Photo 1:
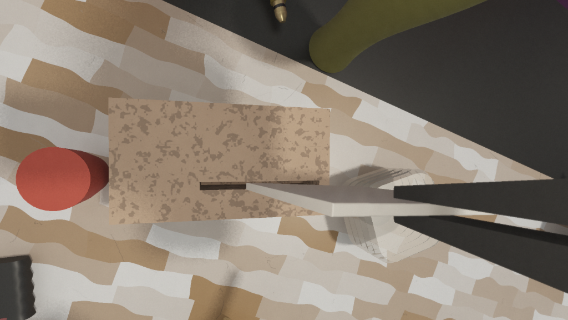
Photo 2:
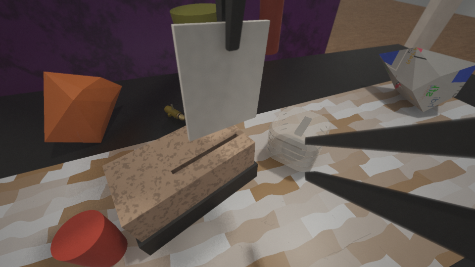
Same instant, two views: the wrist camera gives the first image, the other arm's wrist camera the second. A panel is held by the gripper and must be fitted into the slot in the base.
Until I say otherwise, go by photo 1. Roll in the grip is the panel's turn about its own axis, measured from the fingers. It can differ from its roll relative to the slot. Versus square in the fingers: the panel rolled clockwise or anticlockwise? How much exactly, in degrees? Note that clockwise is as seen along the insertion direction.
3 deg clockwise
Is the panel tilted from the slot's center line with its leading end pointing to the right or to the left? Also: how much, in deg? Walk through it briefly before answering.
Leading end at [308, 187]
50 mm back along its center line: [383, 200]
If it were straight, that would be at [365, 204]
The difference has a component of 19.2 px to the right
At about 3.02 px/mm, that's 19.2 / 3.02 = 6.4 mm
Its back end leans asin(6.4 / 50) = 7° that way, so its leading end points to the left
=> 7 deg left
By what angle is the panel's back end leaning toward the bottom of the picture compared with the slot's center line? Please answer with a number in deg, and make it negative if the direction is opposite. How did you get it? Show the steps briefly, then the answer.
Leading end at [308, 187]
50 mm back along its center line: [383, 200]
If it were straight, that would be at [365, 204]
The difference has a component of 2.9 px toward the top of the picture
At about 3.38 px/mm, that's 2.9 / 3.38 = 0.9 mm
Its back end leans asin(0.9 / 50) = 1° that way, so its leading end points toward the bottom of the picture
=> -1
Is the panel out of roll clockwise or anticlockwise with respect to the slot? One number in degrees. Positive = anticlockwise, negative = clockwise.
-3
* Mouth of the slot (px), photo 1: [262, 185]
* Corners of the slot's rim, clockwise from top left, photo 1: [199, 182], [319, 180], [319, 187], [199, 190]
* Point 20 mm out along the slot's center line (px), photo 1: [271, 189]
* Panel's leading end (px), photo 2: [225, 127]
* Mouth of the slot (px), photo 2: [207, 151]
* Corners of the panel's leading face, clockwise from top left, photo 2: [188, 139], [253, 115], [256, 117], [190, 141]
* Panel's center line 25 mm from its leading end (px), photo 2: [225, 97]
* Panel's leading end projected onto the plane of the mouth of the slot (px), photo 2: [226, 140]
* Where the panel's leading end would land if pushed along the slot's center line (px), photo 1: [298, 184]
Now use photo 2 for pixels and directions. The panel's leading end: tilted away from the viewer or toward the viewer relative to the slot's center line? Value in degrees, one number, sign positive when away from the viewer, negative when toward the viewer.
-4
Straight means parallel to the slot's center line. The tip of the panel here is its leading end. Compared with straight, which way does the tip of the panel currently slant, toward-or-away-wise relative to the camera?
Toward the camera
